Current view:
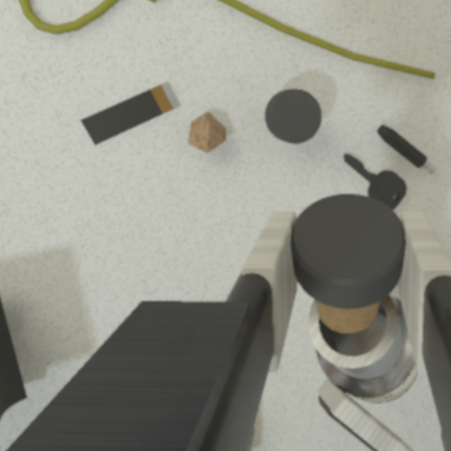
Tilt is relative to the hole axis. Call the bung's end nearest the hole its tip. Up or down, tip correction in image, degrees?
Up 19°
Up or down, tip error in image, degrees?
Down 19°
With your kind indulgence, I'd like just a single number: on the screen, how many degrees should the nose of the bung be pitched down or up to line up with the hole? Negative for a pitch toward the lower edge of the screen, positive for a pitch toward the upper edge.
+19°
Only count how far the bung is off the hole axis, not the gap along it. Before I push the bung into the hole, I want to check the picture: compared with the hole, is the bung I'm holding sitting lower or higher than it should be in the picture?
higher
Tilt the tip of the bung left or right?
Right
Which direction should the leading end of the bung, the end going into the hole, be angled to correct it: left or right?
right
